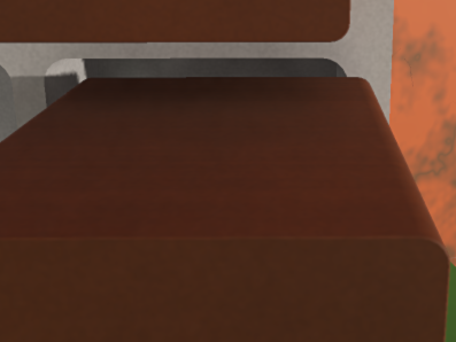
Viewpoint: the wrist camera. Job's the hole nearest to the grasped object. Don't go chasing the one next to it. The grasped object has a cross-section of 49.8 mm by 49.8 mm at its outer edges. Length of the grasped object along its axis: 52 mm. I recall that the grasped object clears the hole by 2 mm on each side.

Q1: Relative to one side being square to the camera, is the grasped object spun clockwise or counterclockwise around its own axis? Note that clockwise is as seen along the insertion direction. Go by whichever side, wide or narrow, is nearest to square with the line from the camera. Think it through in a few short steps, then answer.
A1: Across its leading end, its midline runs from [89, 212] to [368, 211]
Square to the camera, that would run from [90, 182] to [364, 240]
So it's rolled about 13° counterclockwise
Answer: Counterclockwise
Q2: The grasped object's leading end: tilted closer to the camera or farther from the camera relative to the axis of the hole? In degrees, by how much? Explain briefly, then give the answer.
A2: If it were straight, the grasped object would be seen about 28° from end-on
It's seen about 28° from end-on
Its tail end leans 28 - 28 = 0°
Answer: 0°
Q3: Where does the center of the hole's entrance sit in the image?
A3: [201, 198]
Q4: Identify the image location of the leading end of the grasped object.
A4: [229, 211]
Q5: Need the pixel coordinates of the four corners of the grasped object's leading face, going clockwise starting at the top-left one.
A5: [76, 77], [372, 76], [364, 331], [100, 332]
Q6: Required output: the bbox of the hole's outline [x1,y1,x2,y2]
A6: [41, 57, 348, 323]
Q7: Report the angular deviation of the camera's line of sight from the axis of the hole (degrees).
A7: 28°
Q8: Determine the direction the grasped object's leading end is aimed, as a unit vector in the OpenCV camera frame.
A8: [-0.01, -0.24, 0.97]
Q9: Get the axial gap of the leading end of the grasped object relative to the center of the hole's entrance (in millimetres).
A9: 5.1 mm
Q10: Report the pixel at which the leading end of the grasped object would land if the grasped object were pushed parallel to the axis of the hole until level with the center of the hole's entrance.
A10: [232, 198]
